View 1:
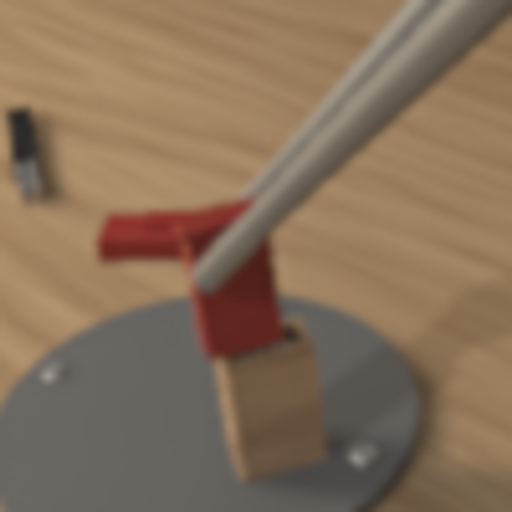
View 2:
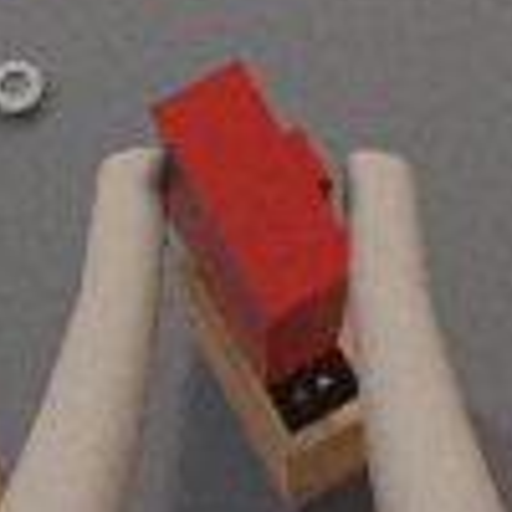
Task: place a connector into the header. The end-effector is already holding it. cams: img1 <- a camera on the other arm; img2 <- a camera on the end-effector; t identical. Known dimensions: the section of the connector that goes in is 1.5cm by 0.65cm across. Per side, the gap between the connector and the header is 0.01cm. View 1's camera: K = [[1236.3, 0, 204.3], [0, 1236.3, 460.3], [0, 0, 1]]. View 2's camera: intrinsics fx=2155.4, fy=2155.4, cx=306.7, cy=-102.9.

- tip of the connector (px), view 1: [242, 343]
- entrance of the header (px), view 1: [262, 341]
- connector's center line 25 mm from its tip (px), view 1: [223, 226]
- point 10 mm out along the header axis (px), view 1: [256, 298]
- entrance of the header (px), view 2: [279, 328]
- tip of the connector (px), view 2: [253, 283]
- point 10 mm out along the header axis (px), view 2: [276, 300]
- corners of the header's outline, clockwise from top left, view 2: [194, 266], [268, 224], [367, 392], [291, 436]
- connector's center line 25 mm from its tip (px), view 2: [254, 194]
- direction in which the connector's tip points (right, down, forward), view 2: [-0.03, 0.40, 0.91]
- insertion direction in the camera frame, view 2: [0.01, 0.39, 0.92]
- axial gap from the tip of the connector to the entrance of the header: 1.0 mm
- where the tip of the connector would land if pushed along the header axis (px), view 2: [253, 286]
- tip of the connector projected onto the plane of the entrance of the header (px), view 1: [243, 347]
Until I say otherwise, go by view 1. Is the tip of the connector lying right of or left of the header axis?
left
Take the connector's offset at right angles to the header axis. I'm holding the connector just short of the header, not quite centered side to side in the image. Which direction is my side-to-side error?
Leftward.
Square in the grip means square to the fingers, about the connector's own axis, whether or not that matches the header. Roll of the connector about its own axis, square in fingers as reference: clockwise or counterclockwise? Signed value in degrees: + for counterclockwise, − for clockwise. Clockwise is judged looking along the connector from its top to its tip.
30.5
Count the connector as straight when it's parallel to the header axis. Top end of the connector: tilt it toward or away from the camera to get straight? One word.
toward
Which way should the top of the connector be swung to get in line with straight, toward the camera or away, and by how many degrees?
Toward the camera, 2.1°
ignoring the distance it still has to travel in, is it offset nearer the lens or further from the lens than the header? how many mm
nearer the lens, 1.0 mm
